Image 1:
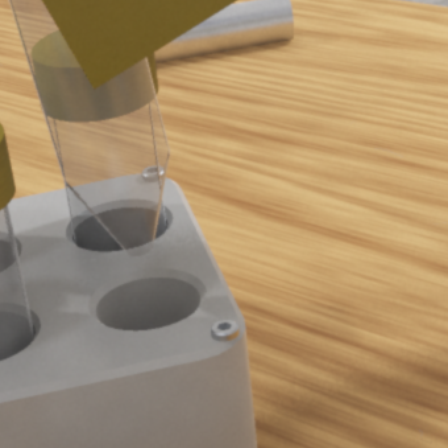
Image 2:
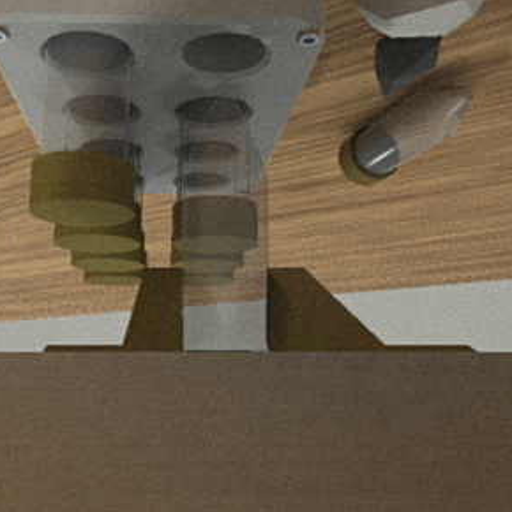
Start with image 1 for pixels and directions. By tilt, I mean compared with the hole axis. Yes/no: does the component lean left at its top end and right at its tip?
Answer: yes
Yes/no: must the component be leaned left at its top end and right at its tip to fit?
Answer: no
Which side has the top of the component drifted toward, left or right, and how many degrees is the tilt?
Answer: Left, 7°
